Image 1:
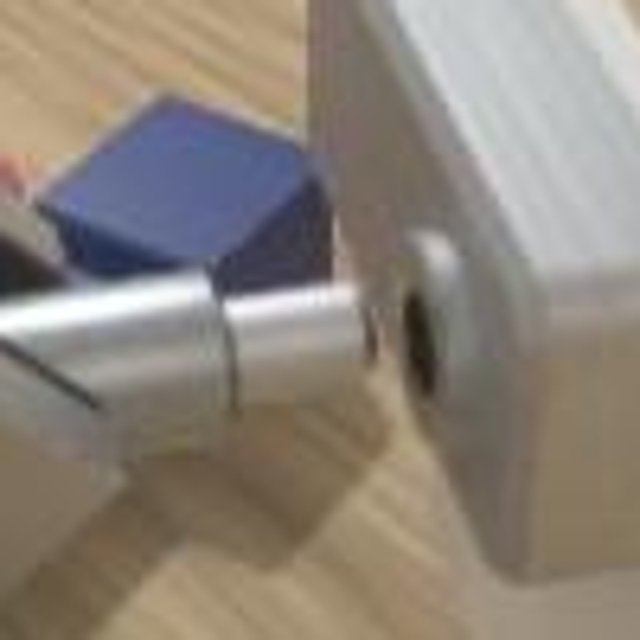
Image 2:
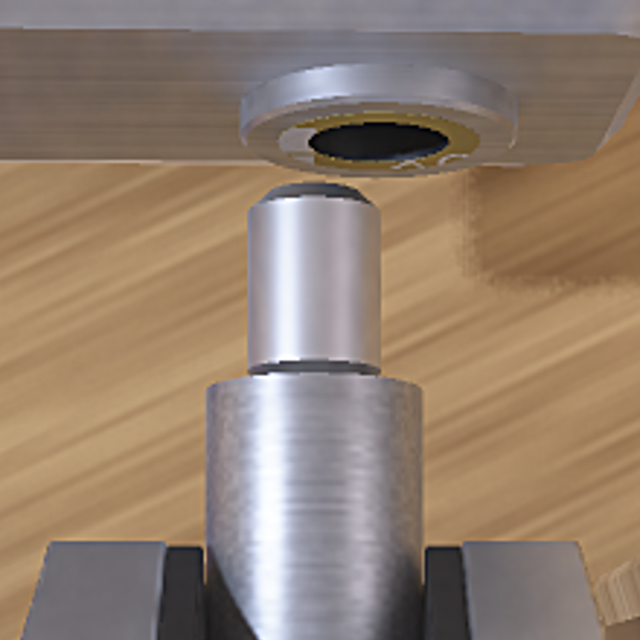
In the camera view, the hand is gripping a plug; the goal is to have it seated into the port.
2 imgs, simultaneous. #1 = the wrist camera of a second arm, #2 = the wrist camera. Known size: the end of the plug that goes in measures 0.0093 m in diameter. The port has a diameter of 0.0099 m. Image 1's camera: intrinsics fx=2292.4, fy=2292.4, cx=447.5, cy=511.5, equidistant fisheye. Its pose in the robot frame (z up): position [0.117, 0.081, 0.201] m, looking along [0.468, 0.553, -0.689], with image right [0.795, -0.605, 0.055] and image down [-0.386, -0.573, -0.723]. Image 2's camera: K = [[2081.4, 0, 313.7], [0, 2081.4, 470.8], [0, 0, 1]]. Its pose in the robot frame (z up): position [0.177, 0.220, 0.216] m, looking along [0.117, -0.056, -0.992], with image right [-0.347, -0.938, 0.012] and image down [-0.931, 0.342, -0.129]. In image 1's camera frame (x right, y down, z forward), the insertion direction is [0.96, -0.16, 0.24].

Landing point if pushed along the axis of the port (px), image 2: (314, 148)
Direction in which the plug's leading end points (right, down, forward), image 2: [0.00, -0.99, 0.13]
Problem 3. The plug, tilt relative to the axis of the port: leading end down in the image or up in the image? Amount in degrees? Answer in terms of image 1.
0 deg
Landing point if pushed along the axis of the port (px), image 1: (404, 326)
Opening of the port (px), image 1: (419, 344)
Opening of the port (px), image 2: (378, 142)
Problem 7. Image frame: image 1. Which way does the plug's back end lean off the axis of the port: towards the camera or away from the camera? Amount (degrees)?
0 deg
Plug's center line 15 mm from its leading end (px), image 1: (200, 357)
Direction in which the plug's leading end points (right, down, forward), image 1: [0.96, -0.16, 0.25]
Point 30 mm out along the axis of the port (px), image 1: (75, 397)
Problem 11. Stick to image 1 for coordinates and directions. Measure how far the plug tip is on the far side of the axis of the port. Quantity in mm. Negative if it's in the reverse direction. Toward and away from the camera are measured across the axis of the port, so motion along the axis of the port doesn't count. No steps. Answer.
4.4
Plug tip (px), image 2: (314, 194)
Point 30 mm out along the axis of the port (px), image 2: (378, 573)
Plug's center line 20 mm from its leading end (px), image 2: (314, 477)
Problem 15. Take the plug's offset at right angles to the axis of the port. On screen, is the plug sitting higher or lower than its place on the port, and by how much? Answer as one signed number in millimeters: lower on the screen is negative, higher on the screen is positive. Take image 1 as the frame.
+1.8 mm
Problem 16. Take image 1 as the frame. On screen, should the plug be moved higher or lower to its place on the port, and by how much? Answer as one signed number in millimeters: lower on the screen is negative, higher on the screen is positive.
-1.8 mm
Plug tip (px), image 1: (367, 331)
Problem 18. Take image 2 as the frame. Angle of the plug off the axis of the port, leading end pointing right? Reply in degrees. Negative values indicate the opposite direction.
0
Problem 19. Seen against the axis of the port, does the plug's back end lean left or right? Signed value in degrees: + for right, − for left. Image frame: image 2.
0
